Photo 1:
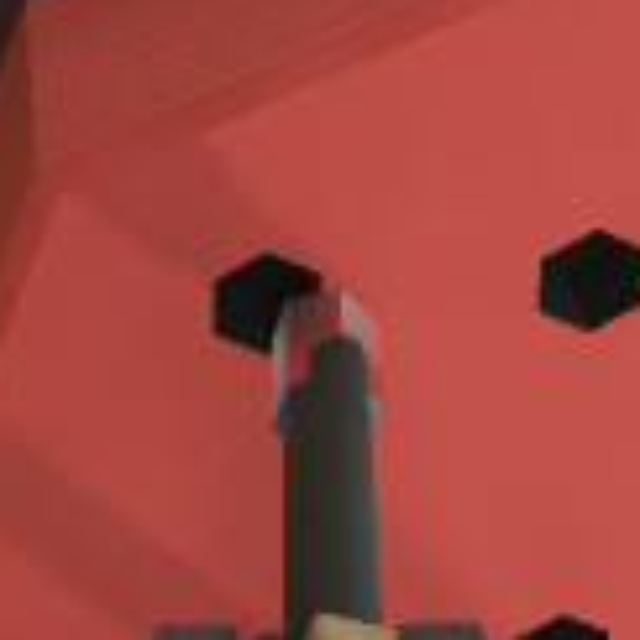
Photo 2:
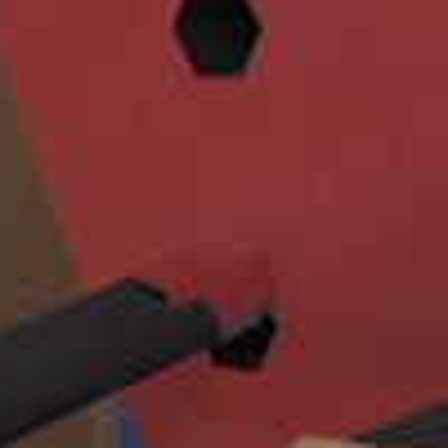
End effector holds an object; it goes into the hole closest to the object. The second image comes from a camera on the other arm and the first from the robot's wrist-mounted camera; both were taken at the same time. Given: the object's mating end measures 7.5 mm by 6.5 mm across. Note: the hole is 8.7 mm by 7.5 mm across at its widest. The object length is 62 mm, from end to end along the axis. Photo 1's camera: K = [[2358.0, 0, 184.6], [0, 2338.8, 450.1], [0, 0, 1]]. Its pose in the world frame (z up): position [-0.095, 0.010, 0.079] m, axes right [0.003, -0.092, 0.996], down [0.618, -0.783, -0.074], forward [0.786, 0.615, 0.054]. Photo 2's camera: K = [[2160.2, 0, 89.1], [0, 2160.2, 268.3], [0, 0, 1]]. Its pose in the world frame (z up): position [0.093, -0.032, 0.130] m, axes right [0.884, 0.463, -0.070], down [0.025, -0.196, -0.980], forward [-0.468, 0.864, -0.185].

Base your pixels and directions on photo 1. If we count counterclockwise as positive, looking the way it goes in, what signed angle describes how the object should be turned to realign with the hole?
16.3°
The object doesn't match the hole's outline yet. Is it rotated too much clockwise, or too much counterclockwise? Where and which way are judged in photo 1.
It's rotated too much clockwise.
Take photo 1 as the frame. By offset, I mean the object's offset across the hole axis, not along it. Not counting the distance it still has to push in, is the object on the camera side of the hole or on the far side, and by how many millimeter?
On the far side, 2.7 mm.
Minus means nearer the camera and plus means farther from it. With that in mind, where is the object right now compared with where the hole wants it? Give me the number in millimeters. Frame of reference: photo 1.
+2.7 mm
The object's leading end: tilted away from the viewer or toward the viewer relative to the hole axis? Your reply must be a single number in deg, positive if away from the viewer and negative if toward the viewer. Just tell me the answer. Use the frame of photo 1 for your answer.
4.1
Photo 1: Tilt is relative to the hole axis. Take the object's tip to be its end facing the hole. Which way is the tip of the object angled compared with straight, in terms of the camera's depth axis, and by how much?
Away from the camera, 4.1°
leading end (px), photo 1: (324, 331)
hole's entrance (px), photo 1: (267, 304)
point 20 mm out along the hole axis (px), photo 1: (304, 479)
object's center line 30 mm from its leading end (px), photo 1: (331, 595)
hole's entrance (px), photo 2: (233, 322)
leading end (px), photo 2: (243, 276)
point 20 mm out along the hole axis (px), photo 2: (53, 379)
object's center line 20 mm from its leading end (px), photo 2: (55, 362)
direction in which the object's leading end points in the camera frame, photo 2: [0.70, -0.30, 0.65]
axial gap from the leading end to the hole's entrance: 0.8 mm
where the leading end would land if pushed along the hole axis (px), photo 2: (250, 274)
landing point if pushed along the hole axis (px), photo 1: (323, 324)
